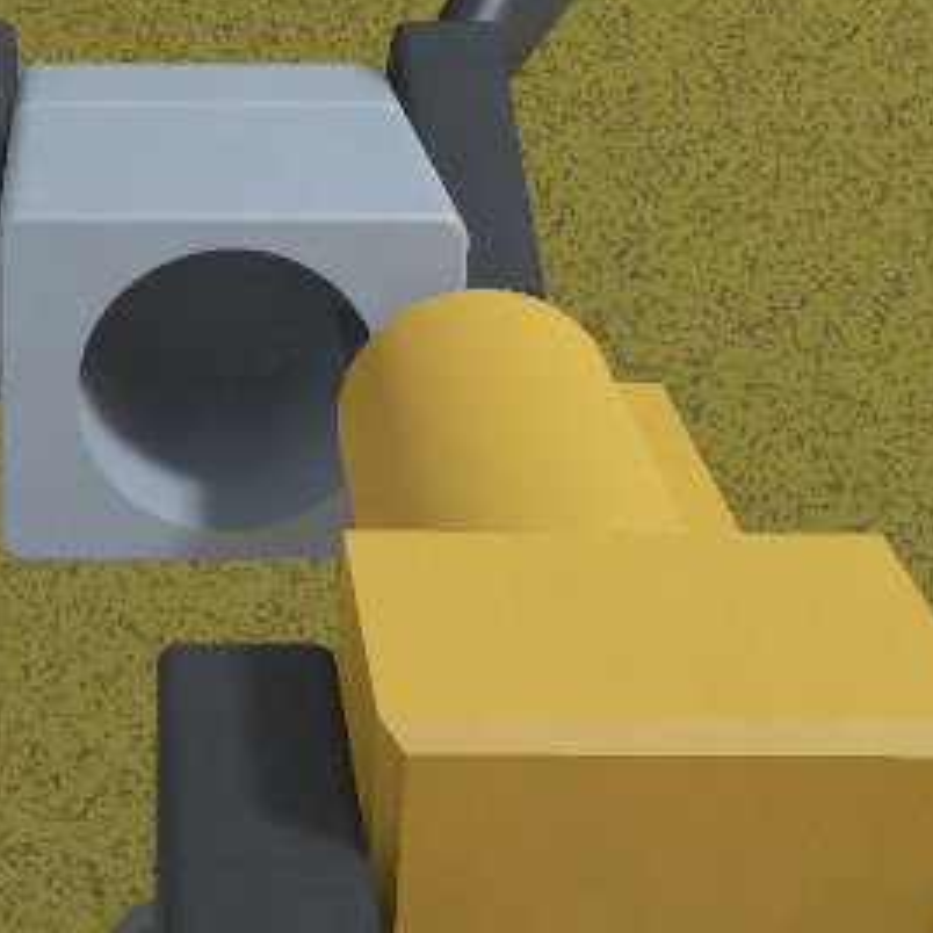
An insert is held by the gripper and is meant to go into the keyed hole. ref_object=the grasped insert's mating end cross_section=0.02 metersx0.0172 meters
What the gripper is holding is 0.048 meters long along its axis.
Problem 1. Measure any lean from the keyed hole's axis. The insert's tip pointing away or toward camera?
toward
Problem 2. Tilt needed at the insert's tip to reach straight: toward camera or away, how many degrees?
Away, 3°
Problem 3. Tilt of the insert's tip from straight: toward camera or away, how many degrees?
Toward, 3°
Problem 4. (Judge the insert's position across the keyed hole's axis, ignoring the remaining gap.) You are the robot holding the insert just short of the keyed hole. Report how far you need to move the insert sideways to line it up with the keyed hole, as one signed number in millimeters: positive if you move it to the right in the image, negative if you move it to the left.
-14.3 mm
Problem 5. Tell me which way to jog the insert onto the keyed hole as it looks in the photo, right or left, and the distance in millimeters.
Left, 14.3 millimeters
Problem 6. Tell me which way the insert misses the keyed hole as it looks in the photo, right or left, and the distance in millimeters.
Right, 14.3 millimeters
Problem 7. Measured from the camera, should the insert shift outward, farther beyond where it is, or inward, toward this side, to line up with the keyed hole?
Inward
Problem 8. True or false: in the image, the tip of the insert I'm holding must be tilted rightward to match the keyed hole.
False
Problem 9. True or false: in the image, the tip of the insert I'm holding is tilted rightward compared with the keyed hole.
True
